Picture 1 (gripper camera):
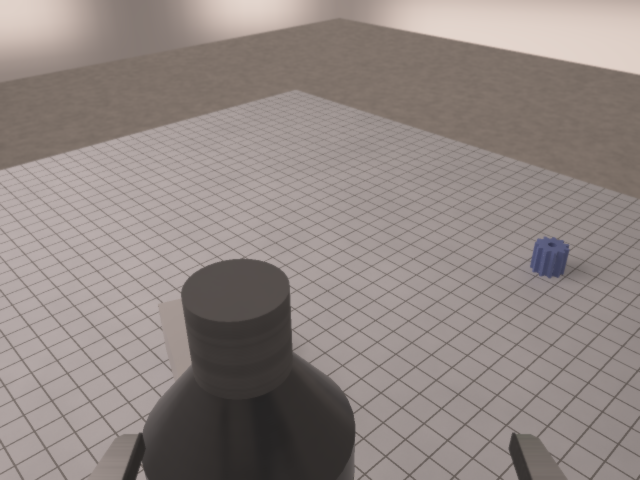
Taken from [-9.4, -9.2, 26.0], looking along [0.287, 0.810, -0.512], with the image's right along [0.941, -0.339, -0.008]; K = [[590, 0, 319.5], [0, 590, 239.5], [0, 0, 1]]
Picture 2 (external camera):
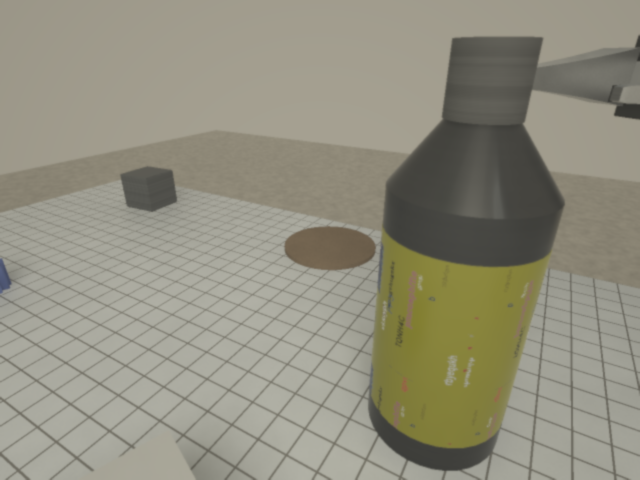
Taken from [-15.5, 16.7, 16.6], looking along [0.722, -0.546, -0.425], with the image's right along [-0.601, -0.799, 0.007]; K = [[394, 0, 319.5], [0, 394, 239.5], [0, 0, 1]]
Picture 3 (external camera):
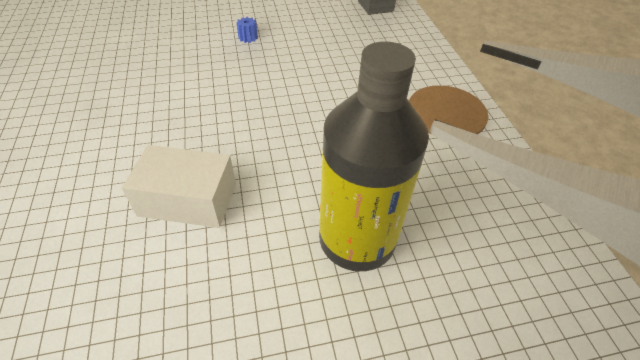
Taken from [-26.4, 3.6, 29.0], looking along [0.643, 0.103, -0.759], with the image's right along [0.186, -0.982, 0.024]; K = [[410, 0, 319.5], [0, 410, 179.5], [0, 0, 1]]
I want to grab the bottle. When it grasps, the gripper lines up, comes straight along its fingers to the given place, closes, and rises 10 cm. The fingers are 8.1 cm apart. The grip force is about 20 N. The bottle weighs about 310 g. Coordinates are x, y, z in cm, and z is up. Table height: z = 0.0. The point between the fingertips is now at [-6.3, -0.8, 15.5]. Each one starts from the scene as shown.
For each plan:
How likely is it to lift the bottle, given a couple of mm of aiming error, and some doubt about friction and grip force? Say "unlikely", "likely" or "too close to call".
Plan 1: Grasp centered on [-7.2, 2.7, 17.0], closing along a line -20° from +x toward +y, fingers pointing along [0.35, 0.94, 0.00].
too close to call
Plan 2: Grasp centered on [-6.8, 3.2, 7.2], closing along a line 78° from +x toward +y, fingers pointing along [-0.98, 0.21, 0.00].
likely
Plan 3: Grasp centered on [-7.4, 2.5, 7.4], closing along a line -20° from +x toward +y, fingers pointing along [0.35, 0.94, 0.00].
likely
